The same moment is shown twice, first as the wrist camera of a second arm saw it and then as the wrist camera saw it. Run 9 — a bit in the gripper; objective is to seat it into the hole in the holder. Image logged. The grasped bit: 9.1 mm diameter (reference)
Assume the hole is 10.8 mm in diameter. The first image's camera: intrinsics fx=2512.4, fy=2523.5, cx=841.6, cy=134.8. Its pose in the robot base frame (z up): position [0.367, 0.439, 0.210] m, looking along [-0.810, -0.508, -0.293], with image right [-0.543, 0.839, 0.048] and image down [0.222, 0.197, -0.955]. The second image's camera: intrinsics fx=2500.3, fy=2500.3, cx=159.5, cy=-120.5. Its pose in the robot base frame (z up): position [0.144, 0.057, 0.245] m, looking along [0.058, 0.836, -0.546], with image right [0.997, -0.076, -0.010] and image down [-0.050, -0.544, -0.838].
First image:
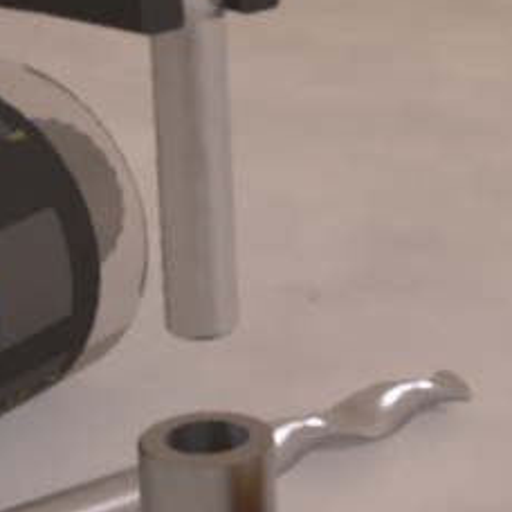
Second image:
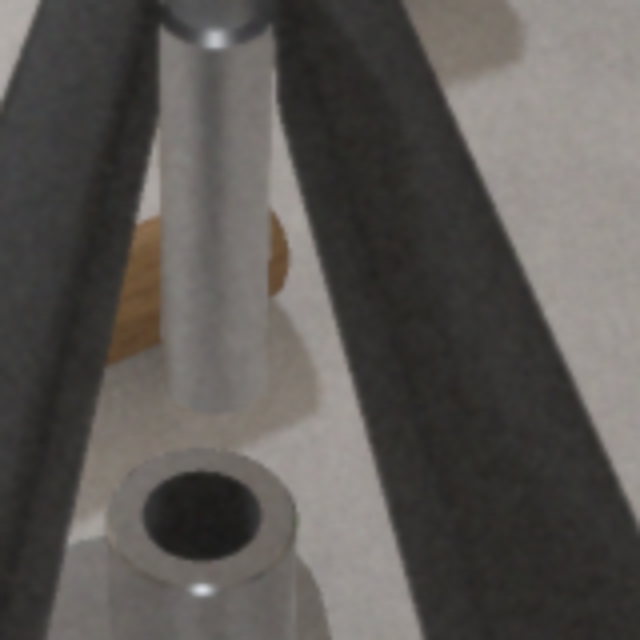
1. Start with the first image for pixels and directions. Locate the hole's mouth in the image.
(206, 437)

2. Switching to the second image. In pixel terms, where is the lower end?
(213, 382)

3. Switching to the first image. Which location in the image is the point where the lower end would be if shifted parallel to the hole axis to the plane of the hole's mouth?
(206, 442)

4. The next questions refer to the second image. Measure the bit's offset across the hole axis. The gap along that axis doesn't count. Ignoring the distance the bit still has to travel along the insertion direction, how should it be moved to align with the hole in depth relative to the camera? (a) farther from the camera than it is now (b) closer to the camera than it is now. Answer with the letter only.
b

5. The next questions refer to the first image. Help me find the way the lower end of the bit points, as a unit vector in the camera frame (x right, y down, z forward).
[-0.02, 0.96, 0.28]

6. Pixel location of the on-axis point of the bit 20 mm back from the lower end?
(195, 178)

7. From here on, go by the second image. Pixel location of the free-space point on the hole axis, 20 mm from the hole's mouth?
(201, 352)

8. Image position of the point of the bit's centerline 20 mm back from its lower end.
(214, 211)

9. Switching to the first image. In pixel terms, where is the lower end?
(202, 330)

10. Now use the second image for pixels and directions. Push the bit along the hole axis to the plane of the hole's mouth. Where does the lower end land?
(213, 505)

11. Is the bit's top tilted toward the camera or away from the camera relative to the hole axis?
toward

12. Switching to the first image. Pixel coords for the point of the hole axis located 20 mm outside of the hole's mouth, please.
(202, 290)

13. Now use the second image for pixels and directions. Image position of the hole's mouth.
(201, 515)

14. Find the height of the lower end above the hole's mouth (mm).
15.2 mm
